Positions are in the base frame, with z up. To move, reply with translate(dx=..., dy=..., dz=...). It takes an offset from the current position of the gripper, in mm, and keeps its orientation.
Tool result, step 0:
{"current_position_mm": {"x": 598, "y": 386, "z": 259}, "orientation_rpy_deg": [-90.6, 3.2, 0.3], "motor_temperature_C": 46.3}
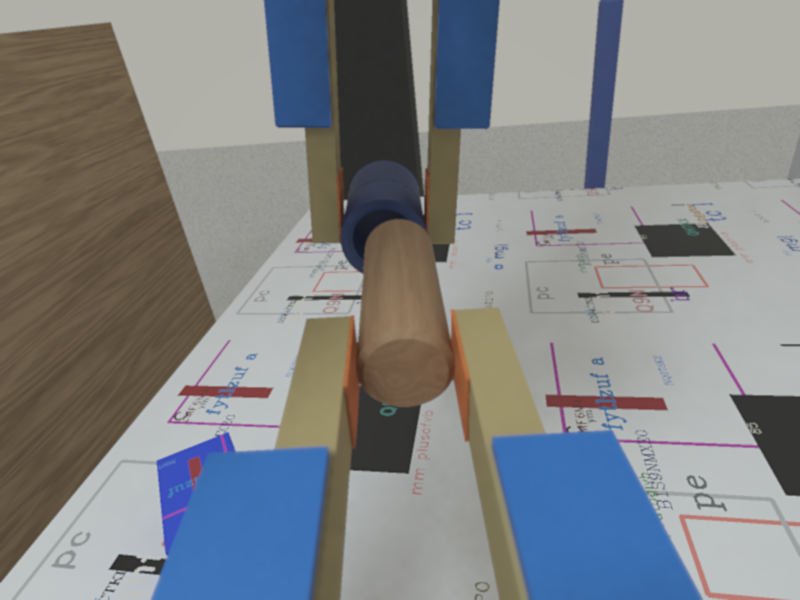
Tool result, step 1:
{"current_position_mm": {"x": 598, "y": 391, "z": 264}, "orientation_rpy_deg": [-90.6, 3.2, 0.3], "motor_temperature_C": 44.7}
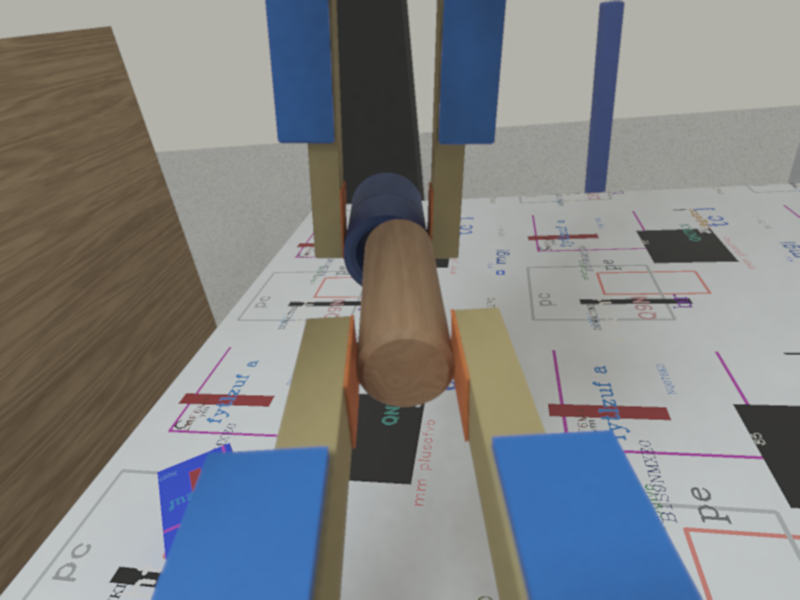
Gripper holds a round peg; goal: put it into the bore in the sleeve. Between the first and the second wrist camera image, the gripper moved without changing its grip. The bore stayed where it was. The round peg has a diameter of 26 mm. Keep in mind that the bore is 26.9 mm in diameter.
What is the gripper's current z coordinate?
264
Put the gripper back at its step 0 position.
translate(dx=0, dy=-5, dz=-5)
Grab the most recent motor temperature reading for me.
44.7 C
